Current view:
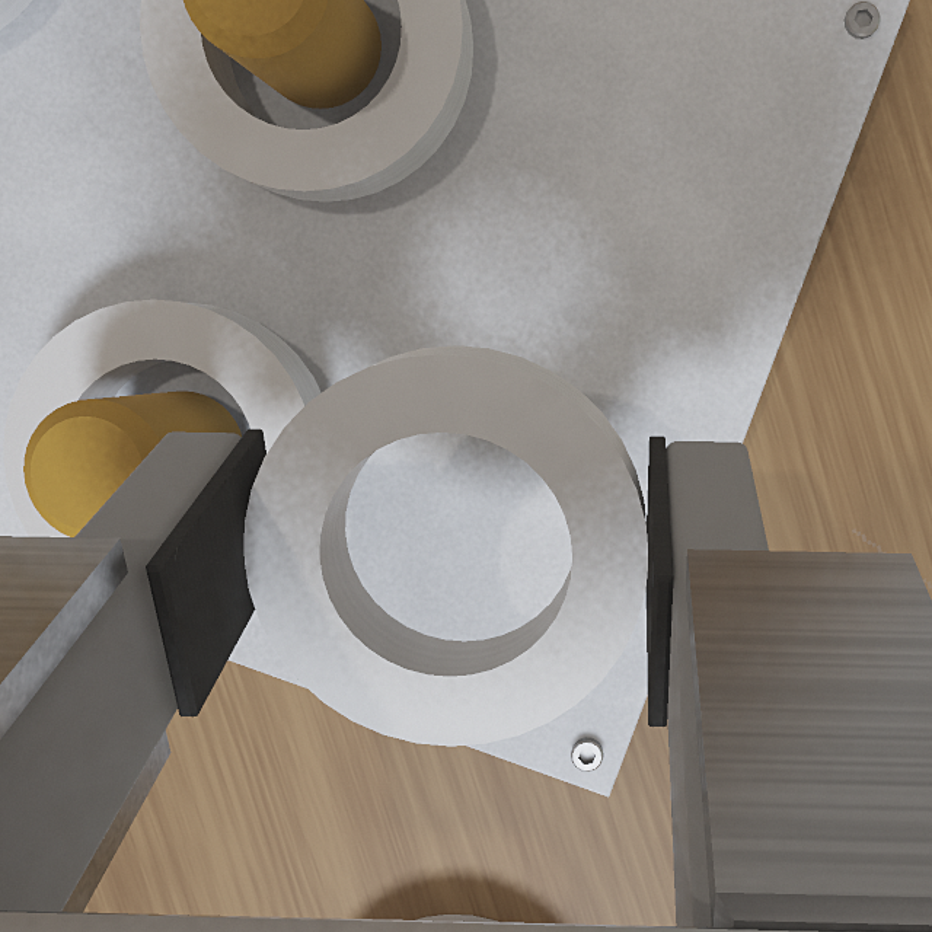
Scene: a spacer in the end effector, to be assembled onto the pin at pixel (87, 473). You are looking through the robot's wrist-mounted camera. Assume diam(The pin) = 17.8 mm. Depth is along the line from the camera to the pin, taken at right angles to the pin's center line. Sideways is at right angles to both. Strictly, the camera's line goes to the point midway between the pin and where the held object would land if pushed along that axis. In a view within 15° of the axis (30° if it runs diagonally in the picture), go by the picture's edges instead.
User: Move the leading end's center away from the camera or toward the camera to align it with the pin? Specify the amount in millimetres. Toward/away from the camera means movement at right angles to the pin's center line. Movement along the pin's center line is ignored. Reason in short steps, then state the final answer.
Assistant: Leading end at x=460, y=531, pin at x=87, y=473
Gap along the axis ≈ 3.5 mm
Pushed straight on, it lands at x=465, y=526
Its miss has a component of 323.5 px toward the camera
Scale that way ≈ 8.15 px/mm
Offset = 323.5 / 8.15 = 39.7 mm
So: Away, 39.7 mm

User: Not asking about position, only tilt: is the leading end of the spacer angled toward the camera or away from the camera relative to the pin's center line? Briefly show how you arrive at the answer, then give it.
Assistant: Leading end at x=460, y=531
10 mm back along its center line: x=446, y=555
If it were straight, that would be at x=446, y=547
The difference has a component of 3.5 px away from the camera
At about 9.18 px/mm, that's 3.5 / 9.18 = 0.4 mm
Its rear end leans asin(0.4 / 10) = 2° that way, so its leading end points toward the camera
So: Toward

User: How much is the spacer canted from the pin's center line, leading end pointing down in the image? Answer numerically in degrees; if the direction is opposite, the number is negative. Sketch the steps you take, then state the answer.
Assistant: Leading end at x=460, y=531
10 mm back along its center line: x=446, y=555
If it were straight, that would be at x=446, y=547
The difference has a component of 8.2 px down in the image
At about 9.22 px/mm, that's 8.2 / 9.22 = 0.9 mm
Its rear end leans asin(0.9 / 10) = 5° that way, so its leading end points up in the image
So: -5

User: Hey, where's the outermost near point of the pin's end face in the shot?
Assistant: x=138, y=451

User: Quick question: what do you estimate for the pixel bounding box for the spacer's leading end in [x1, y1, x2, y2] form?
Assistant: [276, 345, 646, 705]

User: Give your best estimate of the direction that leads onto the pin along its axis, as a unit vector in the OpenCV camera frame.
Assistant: [0.01, -0.08, 1.00]

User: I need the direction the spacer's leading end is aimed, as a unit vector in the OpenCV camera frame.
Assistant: [0.01, -0.18, 0.98]

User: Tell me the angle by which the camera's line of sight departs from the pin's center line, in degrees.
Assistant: 28 deg
